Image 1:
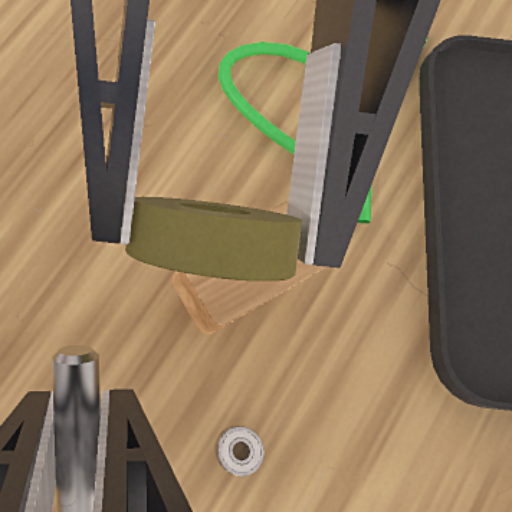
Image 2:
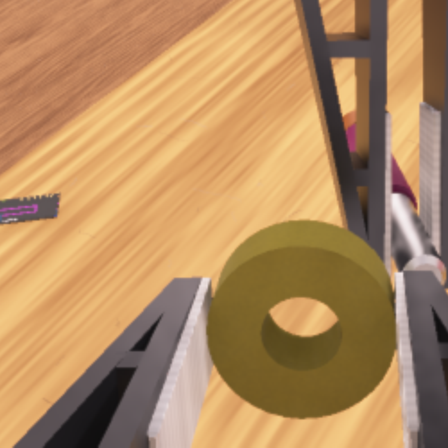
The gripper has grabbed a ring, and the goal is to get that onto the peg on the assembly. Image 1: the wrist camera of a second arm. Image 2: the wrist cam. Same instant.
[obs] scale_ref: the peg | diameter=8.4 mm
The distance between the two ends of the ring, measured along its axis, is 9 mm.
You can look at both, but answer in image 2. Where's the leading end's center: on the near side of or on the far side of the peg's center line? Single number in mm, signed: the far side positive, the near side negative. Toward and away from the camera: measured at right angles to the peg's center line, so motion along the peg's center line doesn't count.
-12.7
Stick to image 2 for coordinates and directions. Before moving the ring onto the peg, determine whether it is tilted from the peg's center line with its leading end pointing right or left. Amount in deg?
right, 8°
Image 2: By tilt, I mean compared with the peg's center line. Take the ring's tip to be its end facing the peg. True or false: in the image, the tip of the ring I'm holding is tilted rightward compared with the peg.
True
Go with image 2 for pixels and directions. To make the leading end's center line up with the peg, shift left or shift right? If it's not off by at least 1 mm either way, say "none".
right
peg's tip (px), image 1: [75, 350]
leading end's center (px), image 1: [209, 262]
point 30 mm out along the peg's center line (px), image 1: [70, 181]
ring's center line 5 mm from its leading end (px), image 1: [212, 232]
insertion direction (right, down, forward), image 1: [0.03, 1.00, 0.05]
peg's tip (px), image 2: [425, 279]
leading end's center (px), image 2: [305, 301]
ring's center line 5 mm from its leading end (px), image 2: [303, 319]
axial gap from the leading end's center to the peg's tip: 16.3 mm
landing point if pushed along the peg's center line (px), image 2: [297, 253]
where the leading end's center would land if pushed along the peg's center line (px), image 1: [210, 358]
